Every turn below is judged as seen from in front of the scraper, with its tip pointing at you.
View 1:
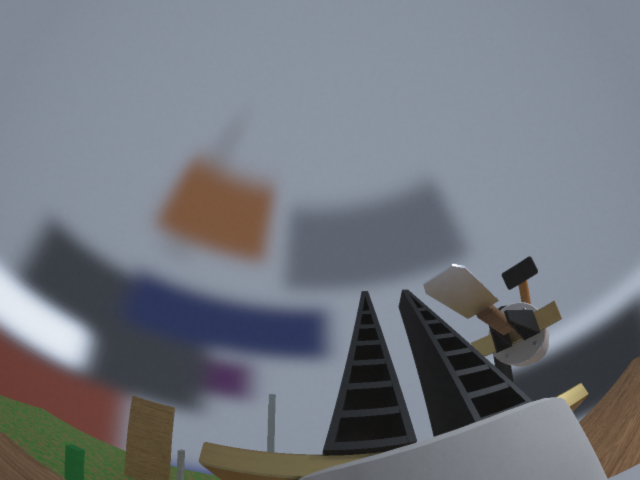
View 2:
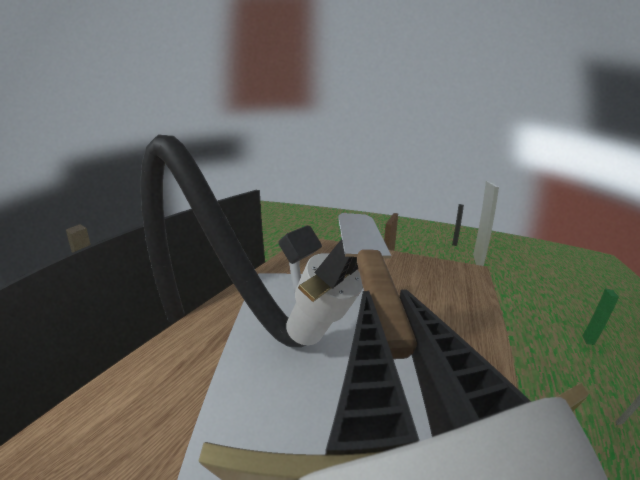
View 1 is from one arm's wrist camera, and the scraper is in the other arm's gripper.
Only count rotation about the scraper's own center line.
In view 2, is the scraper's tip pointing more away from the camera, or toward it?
away

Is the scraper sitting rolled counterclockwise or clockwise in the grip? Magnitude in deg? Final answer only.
counterclockwise, 4°
